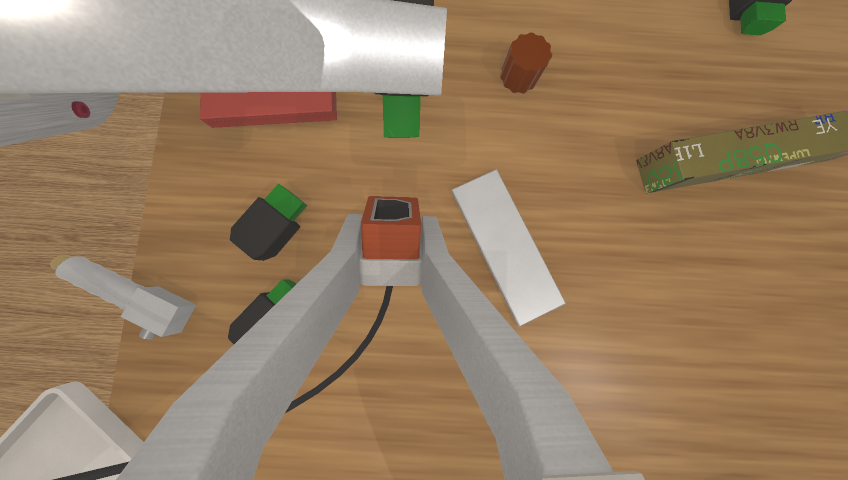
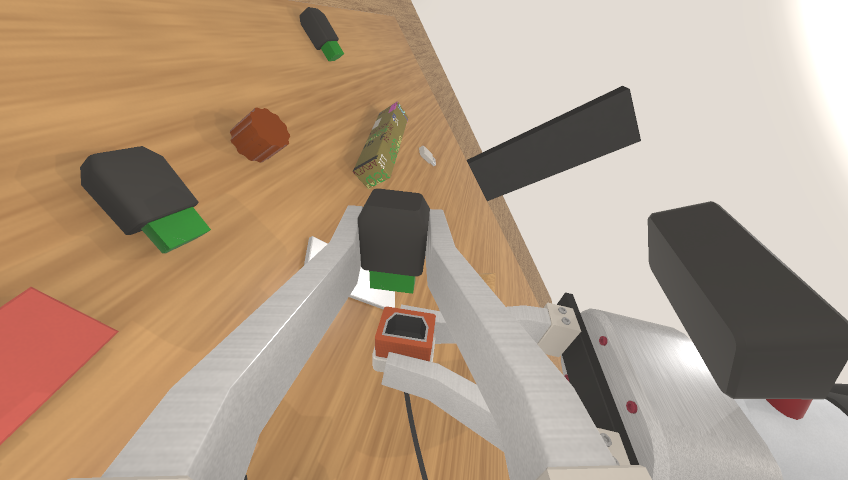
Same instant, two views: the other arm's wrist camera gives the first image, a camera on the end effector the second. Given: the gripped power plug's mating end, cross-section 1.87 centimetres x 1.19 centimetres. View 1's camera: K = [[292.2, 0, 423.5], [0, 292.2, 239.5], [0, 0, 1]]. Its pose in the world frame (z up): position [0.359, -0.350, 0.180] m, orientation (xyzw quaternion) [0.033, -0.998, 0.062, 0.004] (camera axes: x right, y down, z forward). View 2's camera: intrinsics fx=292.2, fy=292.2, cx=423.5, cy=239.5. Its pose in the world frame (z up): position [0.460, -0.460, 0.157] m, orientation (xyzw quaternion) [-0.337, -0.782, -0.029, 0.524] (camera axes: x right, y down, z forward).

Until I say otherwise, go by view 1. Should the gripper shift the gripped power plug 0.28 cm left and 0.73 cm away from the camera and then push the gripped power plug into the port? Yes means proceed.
No. That move goes the wrong way. Move the gripped power plug 0.28 cm left and 0.73 cm toward the camera. Then guide it straight in.
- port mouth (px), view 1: (392, 209)
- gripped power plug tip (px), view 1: (401, 133)
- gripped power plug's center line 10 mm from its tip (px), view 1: (401, 102)
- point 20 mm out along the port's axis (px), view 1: (392, 154)
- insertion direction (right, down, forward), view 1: [-0.06, 0.88, 0.47]
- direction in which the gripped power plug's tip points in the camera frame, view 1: [-0.03, 0.88, 0.47]
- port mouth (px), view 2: (406, 326)
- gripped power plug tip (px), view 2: (394, 281)
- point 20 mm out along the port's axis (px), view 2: (408, 297)
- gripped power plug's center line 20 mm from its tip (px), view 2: (394, 246)
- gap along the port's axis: 2.59 cm
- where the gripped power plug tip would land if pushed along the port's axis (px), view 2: (393, 319)
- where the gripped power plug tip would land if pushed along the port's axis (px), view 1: (399, 202)
